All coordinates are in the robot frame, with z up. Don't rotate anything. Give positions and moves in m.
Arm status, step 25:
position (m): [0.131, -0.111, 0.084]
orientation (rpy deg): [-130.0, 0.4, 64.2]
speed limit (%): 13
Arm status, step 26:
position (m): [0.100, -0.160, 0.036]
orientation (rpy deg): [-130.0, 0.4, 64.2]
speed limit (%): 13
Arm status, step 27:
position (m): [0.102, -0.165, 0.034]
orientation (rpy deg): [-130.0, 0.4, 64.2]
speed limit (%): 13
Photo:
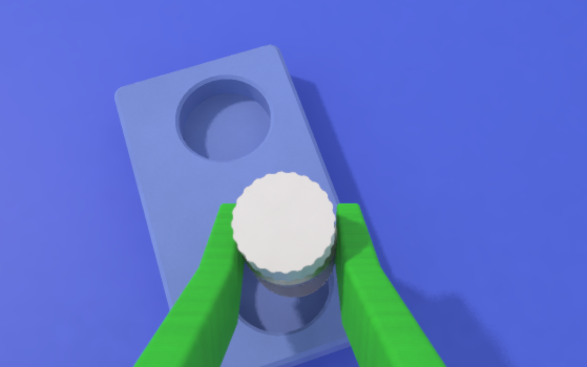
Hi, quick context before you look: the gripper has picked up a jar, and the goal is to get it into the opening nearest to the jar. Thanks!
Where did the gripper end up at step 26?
[0.100, -0.160, 0.036]
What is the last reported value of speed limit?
13%
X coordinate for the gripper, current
0.102 m
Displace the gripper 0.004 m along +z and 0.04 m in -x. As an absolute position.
[0.062, -0.165, 0.038]
